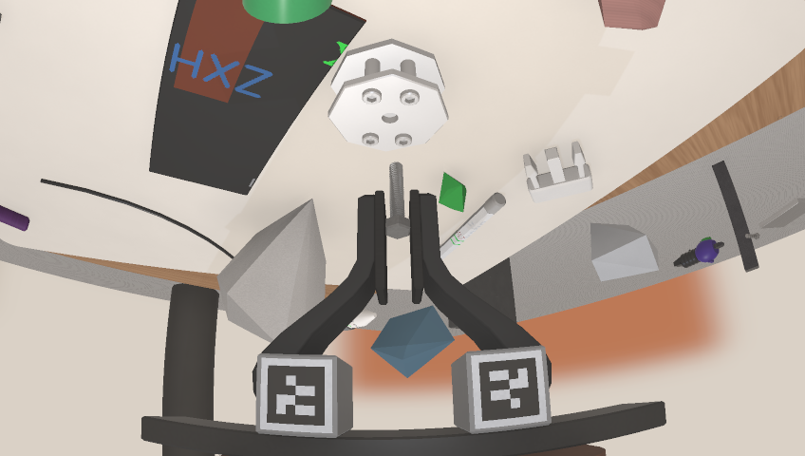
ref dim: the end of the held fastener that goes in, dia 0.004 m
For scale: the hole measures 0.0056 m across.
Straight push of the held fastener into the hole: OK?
No. Swing the held fastener's tail end 11.5 deg further from the camera, pivoting on its leading end. Move the held fastener 2 mm to the left and 5 mm further from the camera. Then slide it straight in.
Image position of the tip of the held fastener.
[396, 166]
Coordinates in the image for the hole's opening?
[390, 118]
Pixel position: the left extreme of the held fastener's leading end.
[389, 166]
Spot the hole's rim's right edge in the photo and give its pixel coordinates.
[398, 117]
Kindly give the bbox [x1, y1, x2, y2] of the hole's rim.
[381, 112, 398, 123]
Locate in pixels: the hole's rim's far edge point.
[390, 123]
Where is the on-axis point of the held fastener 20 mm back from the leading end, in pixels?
[397, 221]
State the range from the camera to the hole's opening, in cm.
13.5 cm
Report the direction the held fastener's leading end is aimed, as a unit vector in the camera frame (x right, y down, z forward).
[-0.03, -0.82, 0.57]
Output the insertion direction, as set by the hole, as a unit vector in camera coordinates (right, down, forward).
[-0.03, -0.92, 0.40]
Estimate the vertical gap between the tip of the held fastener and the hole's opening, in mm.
22 mm
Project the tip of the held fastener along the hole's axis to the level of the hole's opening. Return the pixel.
[394, 108]
